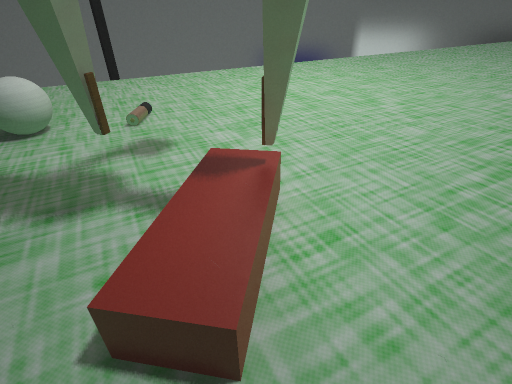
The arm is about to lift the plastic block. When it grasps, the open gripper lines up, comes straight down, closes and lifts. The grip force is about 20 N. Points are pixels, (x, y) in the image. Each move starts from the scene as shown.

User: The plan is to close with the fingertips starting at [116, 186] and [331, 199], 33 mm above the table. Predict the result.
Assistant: The fingers miss it, and close on air.

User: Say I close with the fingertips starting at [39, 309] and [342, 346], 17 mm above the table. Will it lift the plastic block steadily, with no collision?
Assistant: Yes

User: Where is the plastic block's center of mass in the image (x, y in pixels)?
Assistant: [220, 225]

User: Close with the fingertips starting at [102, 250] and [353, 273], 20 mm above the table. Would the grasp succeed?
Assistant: Yes

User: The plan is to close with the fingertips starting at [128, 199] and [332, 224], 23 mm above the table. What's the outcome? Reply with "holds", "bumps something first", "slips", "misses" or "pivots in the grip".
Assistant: holds

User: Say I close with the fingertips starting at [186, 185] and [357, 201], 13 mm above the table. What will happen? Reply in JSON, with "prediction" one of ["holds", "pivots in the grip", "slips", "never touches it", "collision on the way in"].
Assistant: {"prediction": "holds"}
